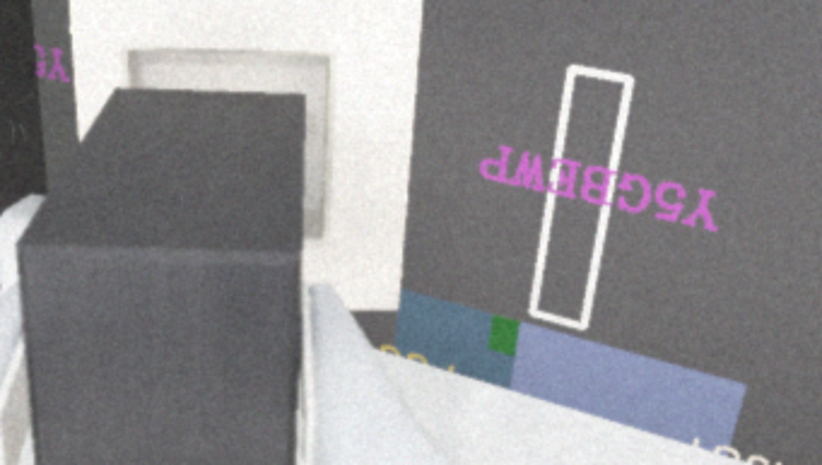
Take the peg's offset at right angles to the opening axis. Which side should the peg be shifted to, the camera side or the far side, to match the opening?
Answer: The camera side, 1.5 mm.
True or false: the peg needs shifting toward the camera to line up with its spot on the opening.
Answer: True
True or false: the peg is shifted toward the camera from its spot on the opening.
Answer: False
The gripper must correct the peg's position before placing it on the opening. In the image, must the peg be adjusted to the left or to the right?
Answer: To the right
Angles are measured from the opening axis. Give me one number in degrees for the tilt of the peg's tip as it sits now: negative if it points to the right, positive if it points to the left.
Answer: -2°
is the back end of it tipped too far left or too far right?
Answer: left
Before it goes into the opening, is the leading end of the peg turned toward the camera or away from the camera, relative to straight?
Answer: away
